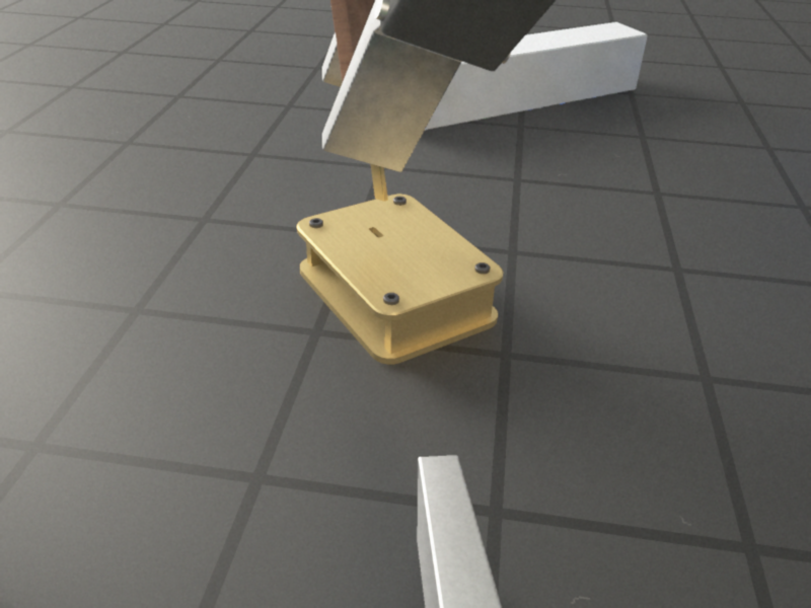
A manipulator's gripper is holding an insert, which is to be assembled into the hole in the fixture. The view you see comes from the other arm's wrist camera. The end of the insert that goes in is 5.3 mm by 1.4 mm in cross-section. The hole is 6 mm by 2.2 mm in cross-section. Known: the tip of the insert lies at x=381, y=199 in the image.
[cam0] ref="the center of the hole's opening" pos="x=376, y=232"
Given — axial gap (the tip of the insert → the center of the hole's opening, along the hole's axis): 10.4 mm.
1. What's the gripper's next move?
Tilt the insert's tail end 8.1° right and 14.0° toward the camera, pivoting on its bottom. Move the insert 1 mm left. Then push it straight in.

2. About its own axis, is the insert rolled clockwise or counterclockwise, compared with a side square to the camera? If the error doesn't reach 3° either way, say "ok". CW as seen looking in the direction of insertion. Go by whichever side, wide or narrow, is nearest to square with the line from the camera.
Counterclockwise

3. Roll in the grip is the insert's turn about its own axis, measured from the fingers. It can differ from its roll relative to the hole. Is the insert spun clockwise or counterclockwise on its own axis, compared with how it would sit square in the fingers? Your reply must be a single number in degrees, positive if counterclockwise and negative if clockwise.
31.3

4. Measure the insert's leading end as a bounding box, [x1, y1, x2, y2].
[375, 197, 388, 201]

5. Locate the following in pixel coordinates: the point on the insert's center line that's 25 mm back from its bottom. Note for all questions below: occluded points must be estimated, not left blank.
x=369, y=108

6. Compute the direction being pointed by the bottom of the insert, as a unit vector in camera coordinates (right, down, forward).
[0.12, 0.92, 0.38]

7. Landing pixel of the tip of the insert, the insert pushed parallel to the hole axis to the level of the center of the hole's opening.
x=381, y=231

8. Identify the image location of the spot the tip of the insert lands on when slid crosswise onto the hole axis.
x=376, y=200
